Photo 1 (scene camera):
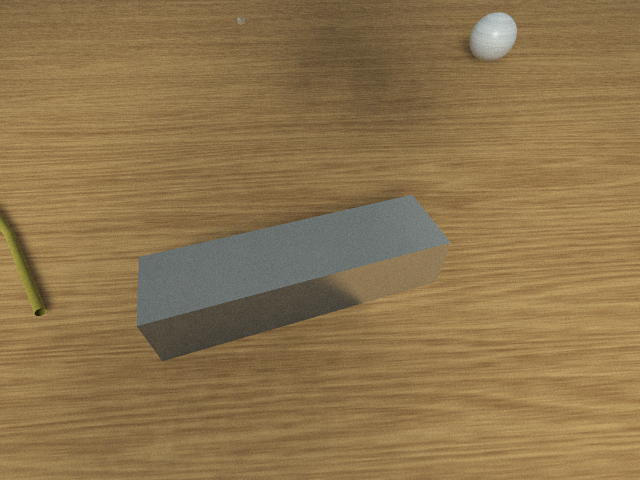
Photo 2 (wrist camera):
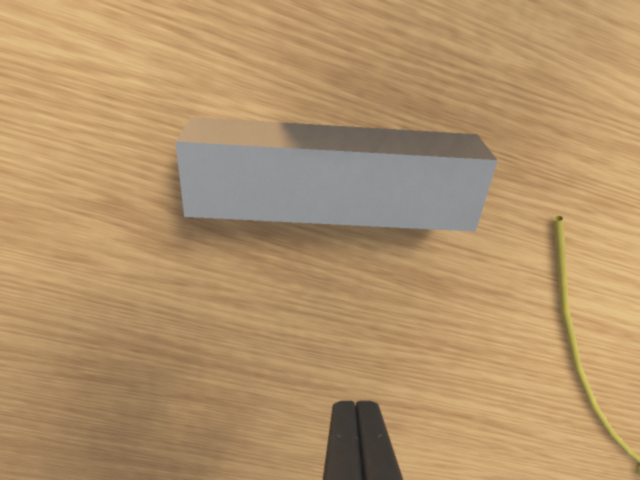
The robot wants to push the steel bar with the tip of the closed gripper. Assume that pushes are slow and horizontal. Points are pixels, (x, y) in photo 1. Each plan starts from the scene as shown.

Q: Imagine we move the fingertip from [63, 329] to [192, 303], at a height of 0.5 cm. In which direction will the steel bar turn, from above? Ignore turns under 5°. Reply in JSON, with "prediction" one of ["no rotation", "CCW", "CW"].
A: {"prediction": "no rotation"}

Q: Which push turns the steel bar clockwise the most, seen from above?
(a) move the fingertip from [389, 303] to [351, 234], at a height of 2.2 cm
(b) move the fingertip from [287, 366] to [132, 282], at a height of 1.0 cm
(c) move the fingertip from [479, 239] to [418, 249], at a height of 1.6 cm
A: (b)

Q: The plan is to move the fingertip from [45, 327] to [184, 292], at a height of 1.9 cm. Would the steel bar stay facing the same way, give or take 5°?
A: Yes.

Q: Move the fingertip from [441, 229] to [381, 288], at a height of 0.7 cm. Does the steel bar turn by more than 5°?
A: Yes

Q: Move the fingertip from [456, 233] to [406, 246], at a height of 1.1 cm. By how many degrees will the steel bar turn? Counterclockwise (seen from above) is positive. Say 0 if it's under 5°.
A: 0

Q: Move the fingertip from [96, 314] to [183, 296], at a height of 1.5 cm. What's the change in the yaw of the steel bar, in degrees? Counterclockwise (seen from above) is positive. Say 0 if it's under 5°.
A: 0

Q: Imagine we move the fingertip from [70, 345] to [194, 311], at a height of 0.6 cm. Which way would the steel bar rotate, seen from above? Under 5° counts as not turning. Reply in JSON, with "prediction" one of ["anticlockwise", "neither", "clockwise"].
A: {"prediction": "neither"}

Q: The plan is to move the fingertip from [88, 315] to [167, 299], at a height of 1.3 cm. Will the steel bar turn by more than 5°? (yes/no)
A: no
